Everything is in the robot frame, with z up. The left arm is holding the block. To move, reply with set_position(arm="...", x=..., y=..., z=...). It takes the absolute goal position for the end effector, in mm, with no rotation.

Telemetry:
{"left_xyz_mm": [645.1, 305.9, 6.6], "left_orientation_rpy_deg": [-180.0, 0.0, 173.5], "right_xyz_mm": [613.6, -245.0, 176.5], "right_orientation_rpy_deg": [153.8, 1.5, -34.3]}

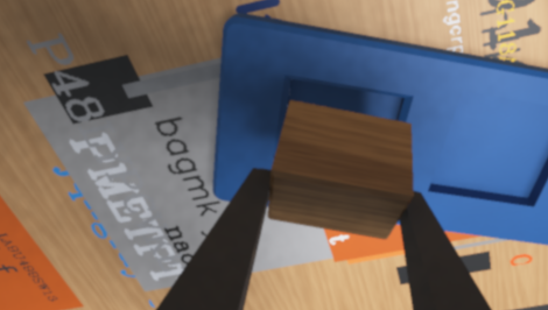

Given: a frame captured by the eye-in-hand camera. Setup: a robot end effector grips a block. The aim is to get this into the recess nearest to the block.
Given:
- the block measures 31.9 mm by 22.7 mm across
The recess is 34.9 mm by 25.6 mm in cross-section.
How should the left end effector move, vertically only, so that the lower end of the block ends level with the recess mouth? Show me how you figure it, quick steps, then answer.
Now at [645.1, 305.9, 6.6]
Move by [0.0, 0.0, -11.5]
x: 645.1 + 0.0 = 645.1
y: 305.9 + 0.0 = 305.9
z: 6.6 - 11.5 = -4.9
Final answer: set_position(arm="left", x=645.1, y=305.9, z=-4.9)
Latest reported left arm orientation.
[-180.0, 0.0, 173.5]
